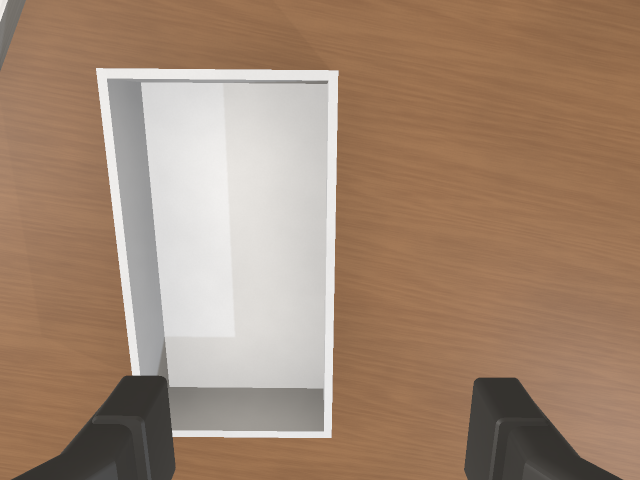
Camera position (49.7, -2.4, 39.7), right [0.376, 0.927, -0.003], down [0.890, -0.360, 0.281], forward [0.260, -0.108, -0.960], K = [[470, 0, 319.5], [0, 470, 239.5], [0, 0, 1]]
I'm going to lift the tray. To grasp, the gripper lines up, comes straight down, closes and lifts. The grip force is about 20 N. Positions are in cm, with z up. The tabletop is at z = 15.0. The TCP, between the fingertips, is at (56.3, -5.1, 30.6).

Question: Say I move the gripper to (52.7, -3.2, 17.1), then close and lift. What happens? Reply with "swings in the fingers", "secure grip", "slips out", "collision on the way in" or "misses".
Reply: secure grip

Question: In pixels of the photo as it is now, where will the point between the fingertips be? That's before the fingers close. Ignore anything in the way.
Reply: (330, 168)

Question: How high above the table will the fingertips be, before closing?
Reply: 2.1 cm
